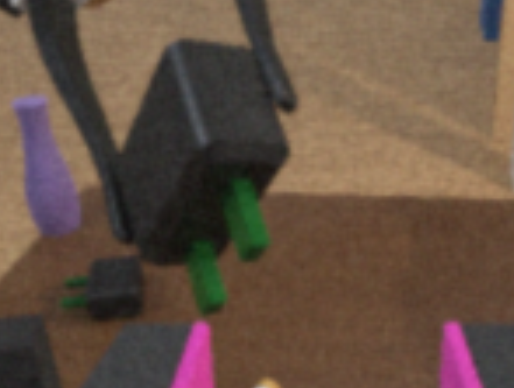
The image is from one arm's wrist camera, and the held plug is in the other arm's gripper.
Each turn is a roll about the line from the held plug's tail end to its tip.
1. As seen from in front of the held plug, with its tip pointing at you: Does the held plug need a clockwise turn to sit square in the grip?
yes
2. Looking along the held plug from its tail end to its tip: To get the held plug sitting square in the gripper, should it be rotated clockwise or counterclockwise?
counterclockwise
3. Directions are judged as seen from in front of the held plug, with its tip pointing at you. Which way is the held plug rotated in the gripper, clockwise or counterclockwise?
counterclockwise
